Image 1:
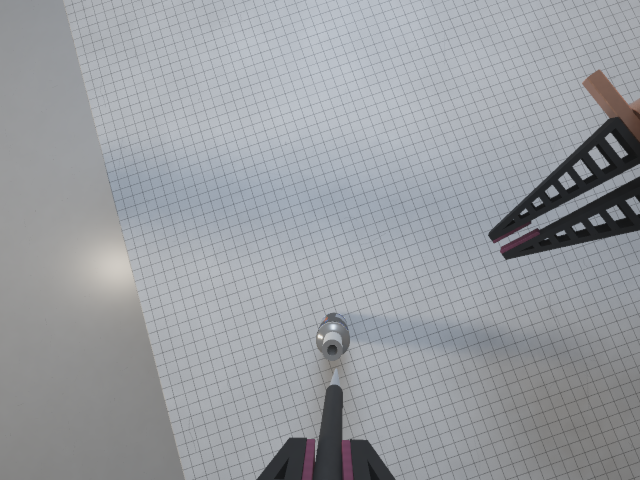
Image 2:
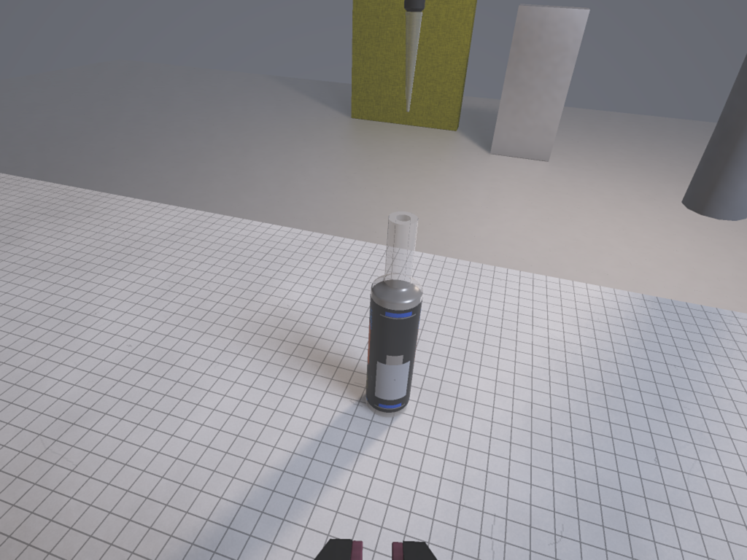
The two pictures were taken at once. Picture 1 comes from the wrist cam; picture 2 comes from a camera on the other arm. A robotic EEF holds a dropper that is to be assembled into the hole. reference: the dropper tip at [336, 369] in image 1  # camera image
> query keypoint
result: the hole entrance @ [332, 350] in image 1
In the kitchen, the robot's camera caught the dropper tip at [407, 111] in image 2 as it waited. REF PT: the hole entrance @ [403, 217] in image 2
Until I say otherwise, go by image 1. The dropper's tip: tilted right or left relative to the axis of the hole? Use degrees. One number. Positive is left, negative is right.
-1
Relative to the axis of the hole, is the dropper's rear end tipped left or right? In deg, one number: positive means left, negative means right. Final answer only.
+1
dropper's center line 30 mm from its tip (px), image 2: [414, 11]
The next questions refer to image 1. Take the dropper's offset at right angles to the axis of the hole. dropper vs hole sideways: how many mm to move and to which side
2 mm, left
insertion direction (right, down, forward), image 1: [0.03, 0.13, 0.99]
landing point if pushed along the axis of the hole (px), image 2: [398, 219]
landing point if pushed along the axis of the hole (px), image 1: [336, 351]
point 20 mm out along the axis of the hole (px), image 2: [407, 170]
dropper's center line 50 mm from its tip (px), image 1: [332, 414]
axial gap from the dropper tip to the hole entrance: 42 mm
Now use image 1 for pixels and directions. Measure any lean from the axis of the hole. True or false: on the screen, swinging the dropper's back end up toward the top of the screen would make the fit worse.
False
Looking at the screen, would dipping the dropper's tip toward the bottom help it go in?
Yes
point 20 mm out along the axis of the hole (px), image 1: [331, 357]
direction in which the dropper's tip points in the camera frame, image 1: [0.05, 0.10, 0.99]
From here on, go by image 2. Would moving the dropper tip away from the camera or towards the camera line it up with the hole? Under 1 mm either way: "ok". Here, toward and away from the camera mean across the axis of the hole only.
away
